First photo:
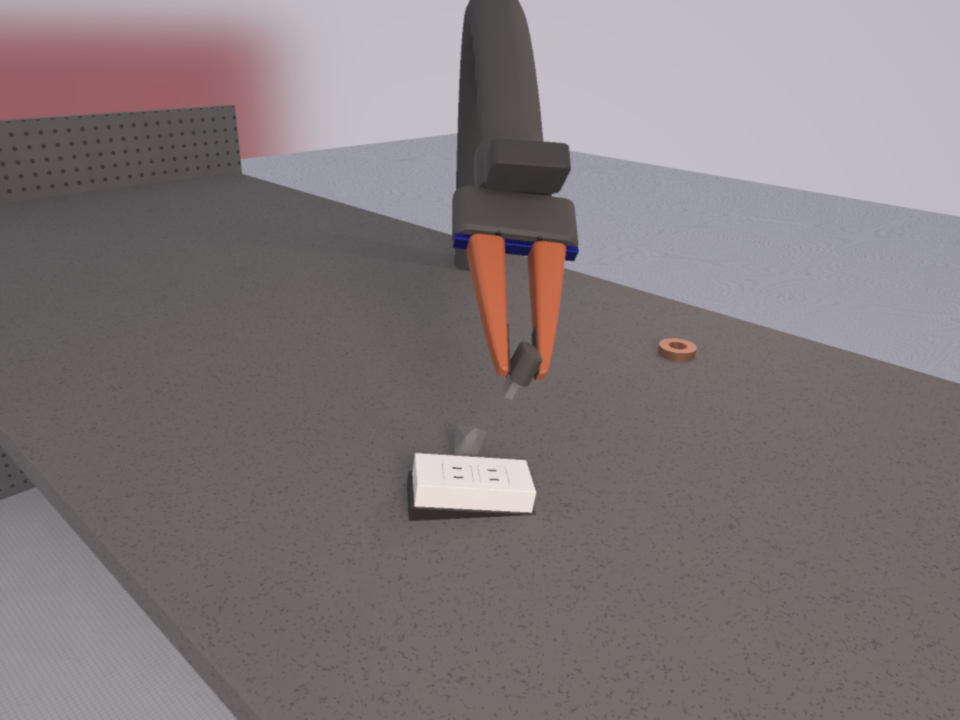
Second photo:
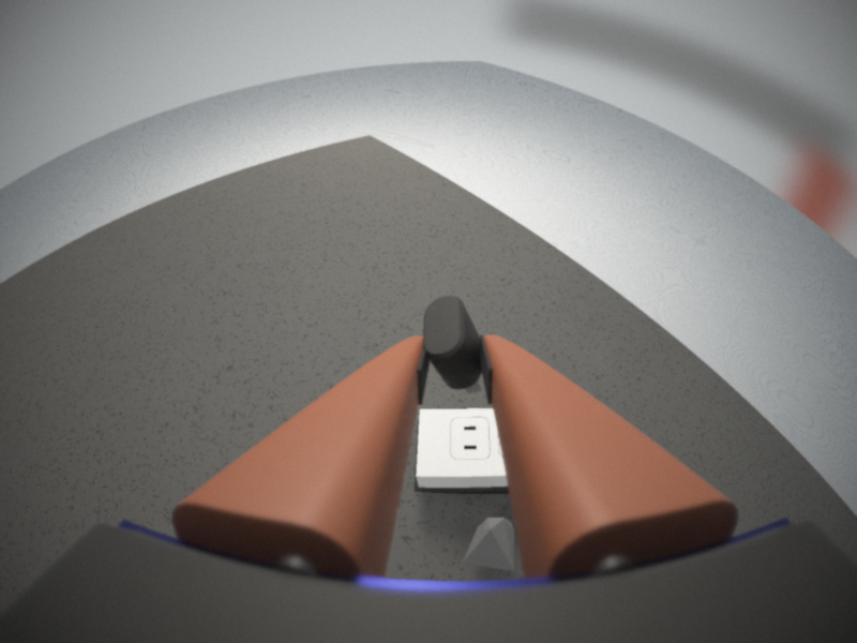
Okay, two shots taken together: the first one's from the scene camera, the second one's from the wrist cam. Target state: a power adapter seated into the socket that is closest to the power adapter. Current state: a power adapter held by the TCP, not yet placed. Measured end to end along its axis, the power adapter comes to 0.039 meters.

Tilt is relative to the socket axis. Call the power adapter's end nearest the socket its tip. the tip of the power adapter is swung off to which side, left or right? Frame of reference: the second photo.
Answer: right
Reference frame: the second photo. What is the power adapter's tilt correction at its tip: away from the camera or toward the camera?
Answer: The tip needs 3° toward the camera.
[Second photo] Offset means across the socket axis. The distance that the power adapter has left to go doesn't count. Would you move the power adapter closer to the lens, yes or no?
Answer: No
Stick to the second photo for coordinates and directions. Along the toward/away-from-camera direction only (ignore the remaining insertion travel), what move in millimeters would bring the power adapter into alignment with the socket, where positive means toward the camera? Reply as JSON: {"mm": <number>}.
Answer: {"mm": -5.0}
